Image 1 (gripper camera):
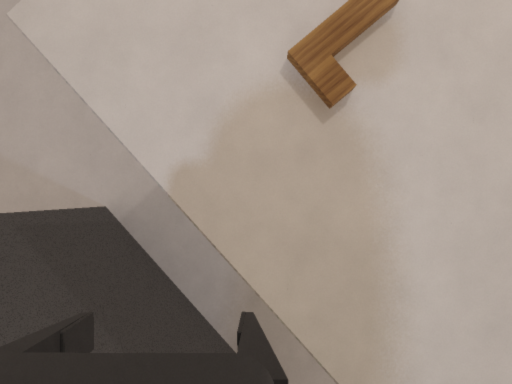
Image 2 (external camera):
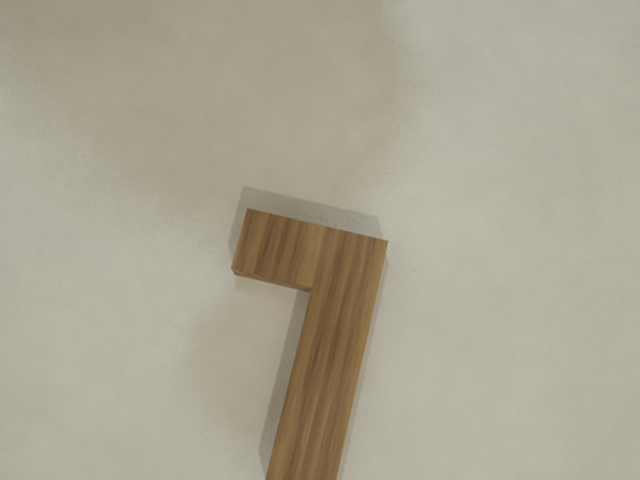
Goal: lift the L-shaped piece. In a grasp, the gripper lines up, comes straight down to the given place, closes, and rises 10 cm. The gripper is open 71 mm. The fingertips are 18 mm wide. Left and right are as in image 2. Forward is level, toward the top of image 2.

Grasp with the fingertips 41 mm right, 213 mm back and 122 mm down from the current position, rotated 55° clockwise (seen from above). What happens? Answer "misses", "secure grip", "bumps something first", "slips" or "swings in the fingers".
bumps something first
